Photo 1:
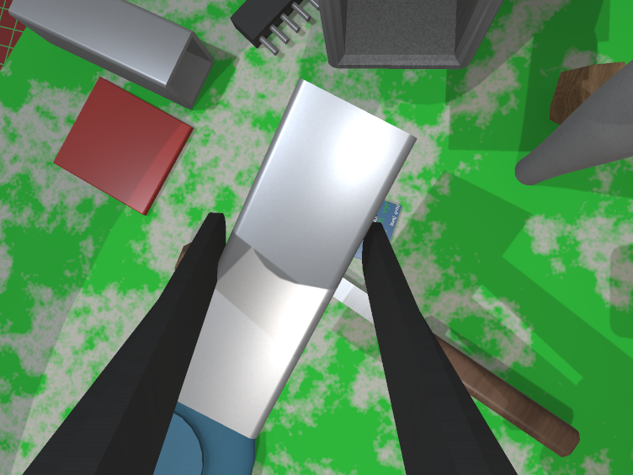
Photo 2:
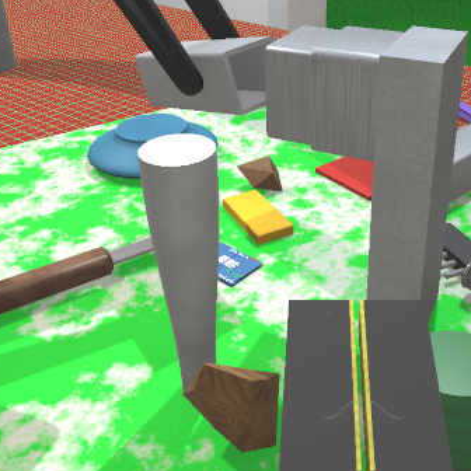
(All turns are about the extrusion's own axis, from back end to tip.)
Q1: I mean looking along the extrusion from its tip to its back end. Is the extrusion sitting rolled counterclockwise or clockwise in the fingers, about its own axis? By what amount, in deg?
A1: 11° clockwise

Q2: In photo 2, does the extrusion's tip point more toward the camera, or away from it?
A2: Toward

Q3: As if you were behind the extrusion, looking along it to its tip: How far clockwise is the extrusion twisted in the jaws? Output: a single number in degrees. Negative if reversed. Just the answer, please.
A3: -11

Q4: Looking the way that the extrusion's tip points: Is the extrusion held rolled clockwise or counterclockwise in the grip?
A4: Counterclockwise
